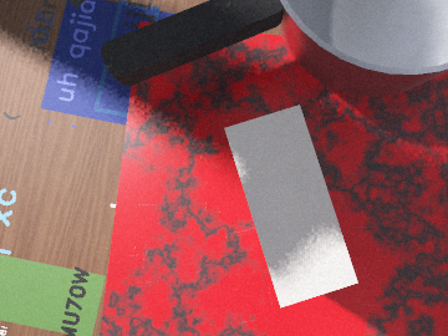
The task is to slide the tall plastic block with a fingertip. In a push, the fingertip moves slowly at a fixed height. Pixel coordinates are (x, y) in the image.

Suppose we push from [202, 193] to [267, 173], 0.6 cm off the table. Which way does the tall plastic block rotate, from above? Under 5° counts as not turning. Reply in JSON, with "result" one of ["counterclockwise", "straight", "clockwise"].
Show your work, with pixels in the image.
In the image, it goes mostly right.
The center of mass is at [279, 210]. Projected to the push's height, it's at [274, 212].
The push's line passes above the center of mass.
Pushing right, above the center of mass, turns it clockwise.
Answer: {"result": "clockwise"}
